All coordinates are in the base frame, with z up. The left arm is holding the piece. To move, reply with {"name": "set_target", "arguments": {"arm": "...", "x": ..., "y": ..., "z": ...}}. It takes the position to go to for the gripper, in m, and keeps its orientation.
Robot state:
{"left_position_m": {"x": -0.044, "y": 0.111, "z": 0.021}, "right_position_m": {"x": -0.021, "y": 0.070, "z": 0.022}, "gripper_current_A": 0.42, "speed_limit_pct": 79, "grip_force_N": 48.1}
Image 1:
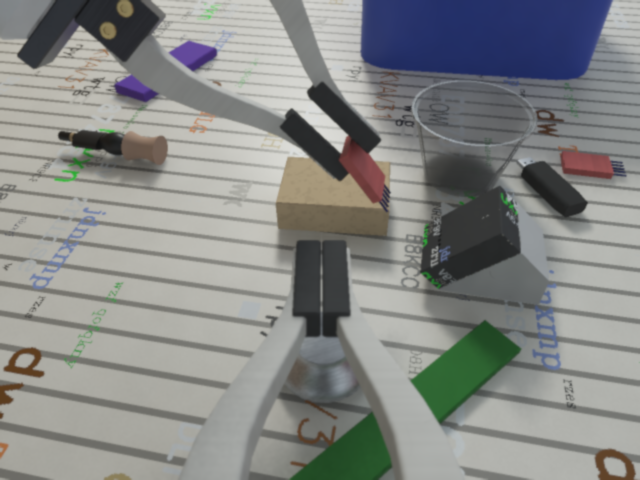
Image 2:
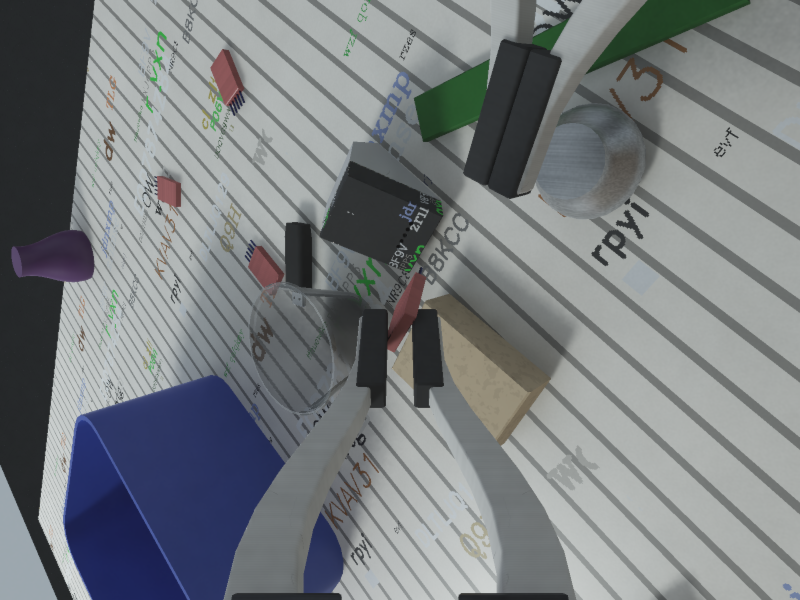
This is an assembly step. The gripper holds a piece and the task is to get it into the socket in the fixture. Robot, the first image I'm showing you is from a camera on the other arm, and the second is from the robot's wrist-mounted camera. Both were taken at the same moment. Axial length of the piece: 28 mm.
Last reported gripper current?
0.42 A

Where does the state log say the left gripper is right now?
{"x": -0.044, "y": 0.111, "z": 0.021}
